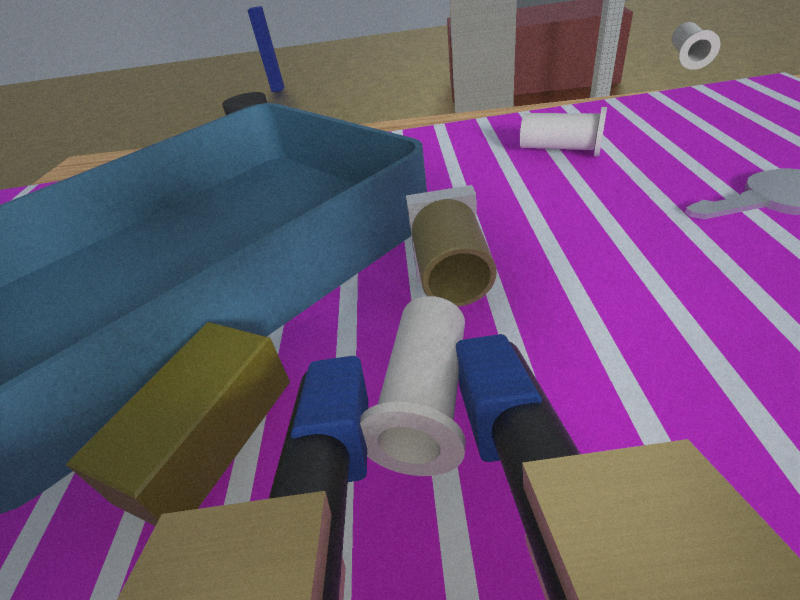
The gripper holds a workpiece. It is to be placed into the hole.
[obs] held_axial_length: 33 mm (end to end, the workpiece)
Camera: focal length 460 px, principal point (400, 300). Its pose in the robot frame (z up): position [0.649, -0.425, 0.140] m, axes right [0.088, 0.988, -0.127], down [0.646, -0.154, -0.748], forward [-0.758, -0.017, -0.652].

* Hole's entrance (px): (459, 279)
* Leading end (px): (433, 320)
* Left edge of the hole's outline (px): (429, 287)
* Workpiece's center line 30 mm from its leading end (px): (411, 433)
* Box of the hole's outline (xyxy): [428, 253, 490, 303]
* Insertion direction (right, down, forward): [-0.09, -0.65, 0.76]
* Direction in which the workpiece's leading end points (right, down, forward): [0.18, -0.64, 0.75]
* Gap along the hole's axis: 14.5 mm
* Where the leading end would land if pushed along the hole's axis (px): (424, 281)
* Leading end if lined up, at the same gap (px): (471, 318)

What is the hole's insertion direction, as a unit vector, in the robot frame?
[-1.00, 0.00, 0.00]

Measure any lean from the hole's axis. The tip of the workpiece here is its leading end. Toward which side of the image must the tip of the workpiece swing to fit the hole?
Left

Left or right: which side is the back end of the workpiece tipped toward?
Left

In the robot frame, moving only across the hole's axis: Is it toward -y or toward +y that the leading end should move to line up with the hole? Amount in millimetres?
+y, 8.7 mm

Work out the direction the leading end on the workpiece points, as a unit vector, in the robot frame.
[-0.96, 0.27, -0.03]

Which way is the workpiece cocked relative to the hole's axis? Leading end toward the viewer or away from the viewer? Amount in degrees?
Away, 4.1°
